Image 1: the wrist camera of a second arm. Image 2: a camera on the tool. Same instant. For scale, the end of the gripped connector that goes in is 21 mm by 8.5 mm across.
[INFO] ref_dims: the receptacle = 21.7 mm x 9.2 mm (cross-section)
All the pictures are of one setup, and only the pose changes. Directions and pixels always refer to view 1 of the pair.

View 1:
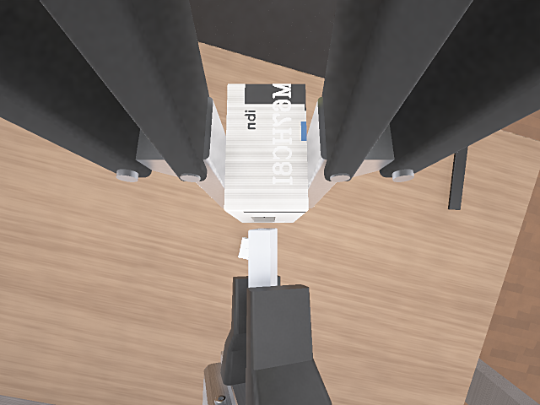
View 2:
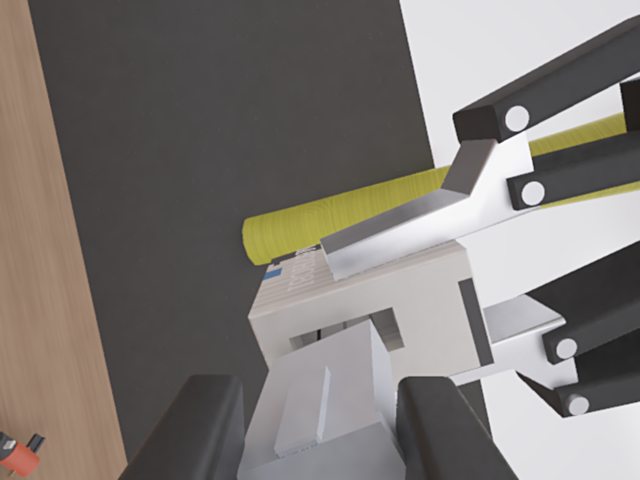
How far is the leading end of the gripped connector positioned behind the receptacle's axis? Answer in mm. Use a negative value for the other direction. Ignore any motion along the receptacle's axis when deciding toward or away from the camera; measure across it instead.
4

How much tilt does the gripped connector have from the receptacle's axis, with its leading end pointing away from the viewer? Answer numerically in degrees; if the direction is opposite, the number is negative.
-5

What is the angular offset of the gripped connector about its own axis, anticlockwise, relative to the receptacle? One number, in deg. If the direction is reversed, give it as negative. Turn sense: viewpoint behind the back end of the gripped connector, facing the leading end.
9

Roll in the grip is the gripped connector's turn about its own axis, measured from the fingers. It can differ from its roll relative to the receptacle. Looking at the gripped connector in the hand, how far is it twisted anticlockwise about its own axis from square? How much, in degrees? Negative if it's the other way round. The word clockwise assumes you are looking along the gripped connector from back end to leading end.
28

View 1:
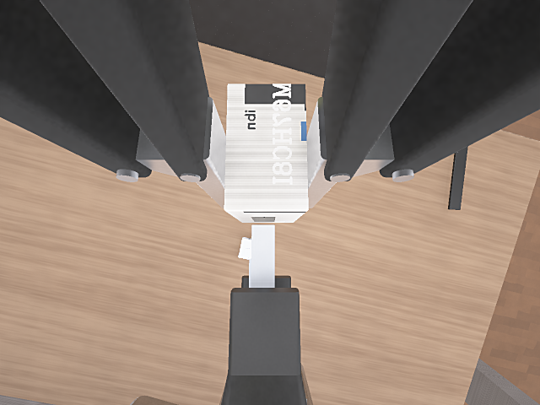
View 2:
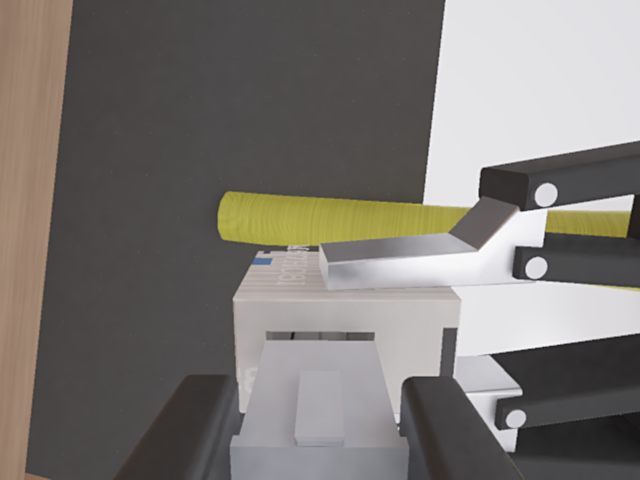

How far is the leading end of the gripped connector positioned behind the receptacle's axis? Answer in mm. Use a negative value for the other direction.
0

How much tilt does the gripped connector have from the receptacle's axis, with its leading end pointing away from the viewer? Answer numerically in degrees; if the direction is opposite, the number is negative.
0

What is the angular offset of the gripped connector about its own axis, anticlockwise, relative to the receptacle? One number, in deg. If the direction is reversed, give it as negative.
0

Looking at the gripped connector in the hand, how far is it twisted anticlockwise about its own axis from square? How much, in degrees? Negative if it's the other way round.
0

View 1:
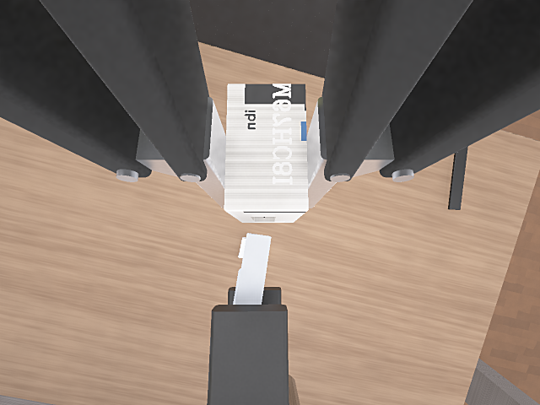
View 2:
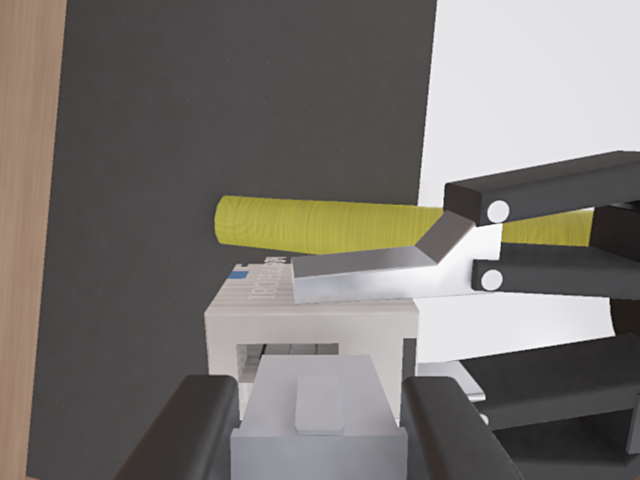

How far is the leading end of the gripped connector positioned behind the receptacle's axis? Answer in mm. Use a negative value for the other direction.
-6

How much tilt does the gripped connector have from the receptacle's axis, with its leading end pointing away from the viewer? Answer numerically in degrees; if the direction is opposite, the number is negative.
1

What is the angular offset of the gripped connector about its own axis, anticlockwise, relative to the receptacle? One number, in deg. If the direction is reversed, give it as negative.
-1

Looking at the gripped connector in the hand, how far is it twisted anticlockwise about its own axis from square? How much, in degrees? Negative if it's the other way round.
0

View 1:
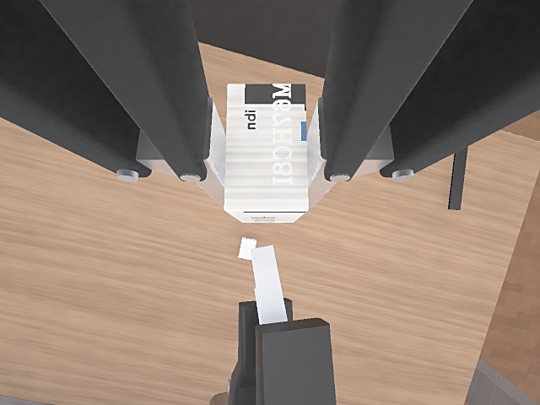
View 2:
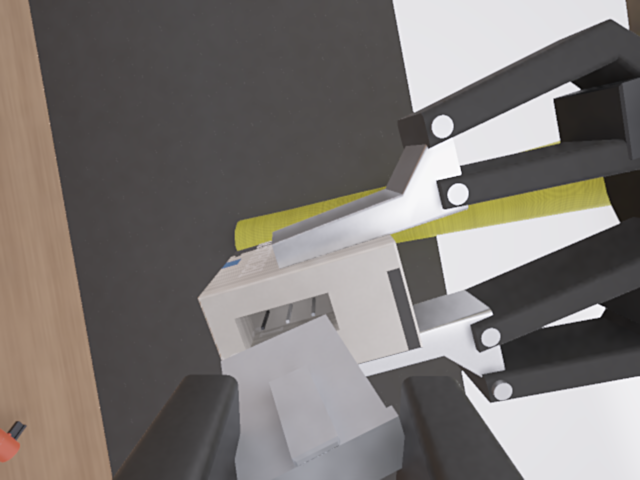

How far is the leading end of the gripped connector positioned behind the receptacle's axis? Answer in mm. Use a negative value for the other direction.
0

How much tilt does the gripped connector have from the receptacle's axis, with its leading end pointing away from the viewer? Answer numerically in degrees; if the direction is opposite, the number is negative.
16

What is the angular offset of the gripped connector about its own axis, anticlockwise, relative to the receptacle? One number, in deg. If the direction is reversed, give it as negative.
2

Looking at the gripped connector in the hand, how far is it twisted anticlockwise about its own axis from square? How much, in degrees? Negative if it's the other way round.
18

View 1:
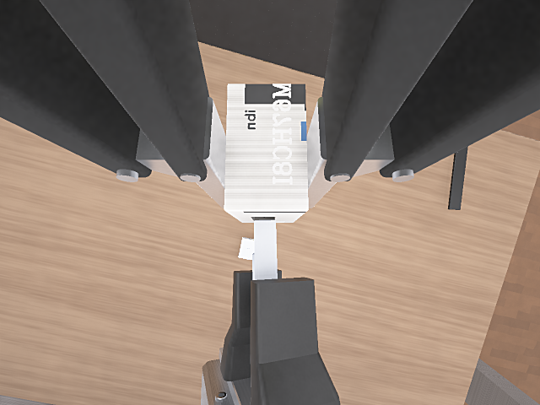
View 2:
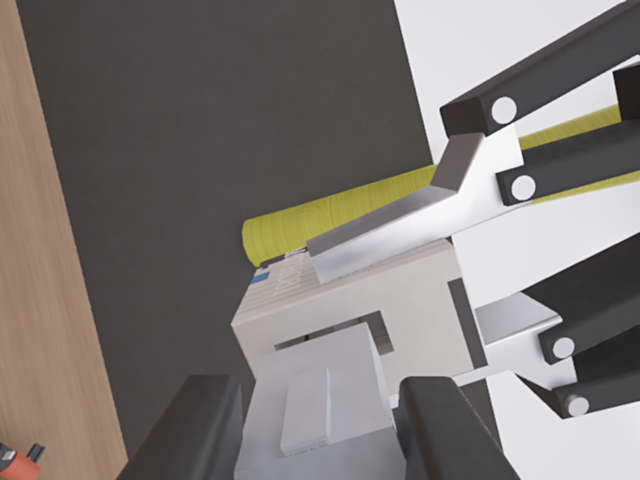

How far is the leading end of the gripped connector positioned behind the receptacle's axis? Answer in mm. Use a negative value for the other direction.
3

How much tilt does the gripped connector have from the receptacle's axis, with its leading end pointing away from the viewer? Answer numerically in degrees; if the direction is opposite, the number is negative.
-1

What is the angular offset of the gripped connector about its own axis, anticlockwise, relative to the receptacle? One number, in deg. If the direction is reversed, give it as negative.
0

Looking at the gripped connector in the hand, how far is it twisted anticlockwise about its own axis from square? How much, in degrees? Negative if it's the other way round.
21

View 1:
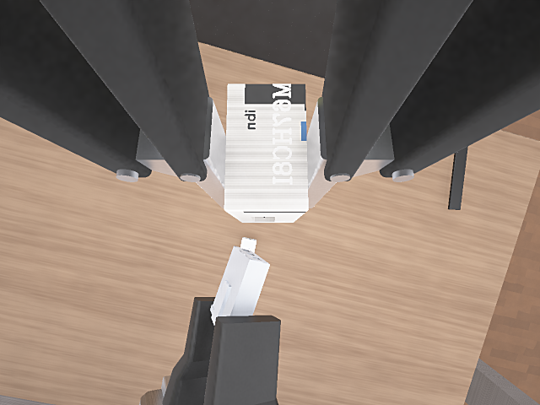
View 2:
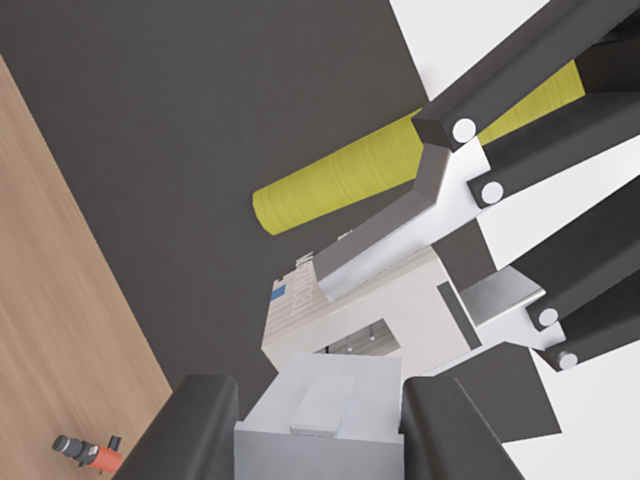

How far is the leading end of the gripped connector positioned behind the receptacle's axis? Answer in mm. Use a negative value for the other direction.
-1

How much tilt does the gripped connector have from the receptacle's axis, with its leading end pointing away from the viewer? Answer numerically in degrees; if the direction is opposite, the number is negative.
-5

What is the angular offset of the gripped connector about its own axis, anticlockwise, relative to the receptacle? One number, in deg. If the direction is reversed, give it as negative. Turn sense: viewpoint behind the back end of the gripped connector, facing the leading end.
-27

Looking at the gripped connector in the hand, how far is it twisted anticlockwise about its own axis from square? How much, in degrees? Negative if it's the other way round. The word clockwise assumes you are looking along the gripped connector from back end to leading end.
3
